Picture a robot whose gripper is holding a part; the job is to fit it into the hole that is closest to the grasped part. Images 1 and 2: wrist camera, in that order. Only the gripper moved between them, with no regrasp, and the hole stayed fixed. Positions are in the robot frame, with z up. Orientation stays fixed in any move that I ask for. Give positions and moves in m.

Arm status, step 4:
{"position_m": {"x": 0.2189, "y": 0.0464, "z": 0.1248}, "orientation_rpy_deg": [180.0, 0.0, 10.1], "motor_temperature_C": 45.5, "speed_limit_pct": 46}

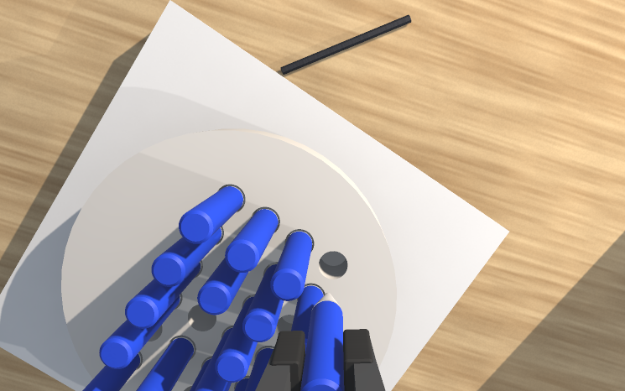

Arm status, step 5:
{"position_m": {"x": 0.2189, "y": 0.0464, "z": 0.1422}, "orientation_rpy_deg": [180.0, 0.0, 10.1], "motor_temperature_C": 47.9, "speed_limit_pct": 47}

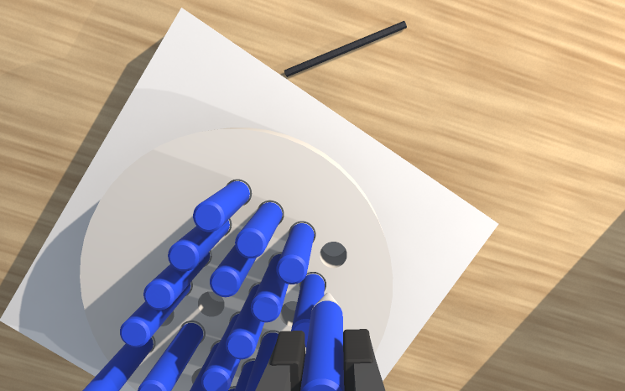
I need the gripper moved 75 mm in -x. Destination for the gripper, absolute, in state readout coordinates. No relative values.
{"x": 0.1439, "y": 0.0464, "z": 0.1422}
